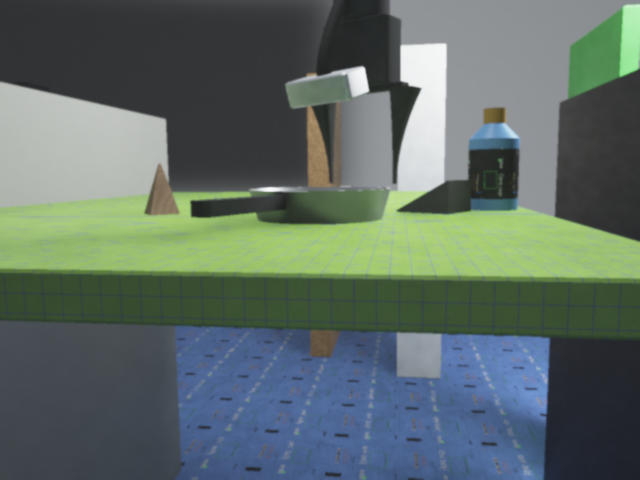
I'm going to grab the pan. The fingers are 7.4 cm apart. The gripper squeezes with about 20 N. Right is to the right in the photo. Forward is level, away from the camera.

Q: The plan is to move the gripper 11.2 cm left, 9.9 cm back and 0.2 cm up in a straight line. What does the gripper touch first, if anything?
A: Nothing
